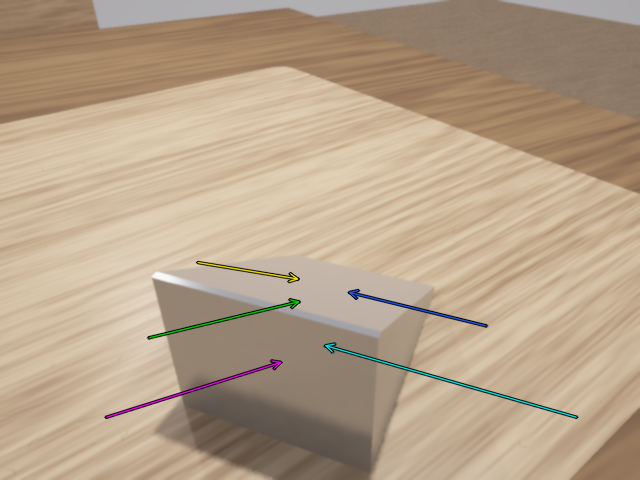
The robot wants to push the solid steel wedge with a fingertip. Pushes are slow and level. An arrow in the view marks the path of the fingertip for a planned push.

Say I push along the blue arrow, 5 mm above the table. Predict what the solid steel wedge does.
It slides, and turns counterclockwise by about 30° (seen from above).
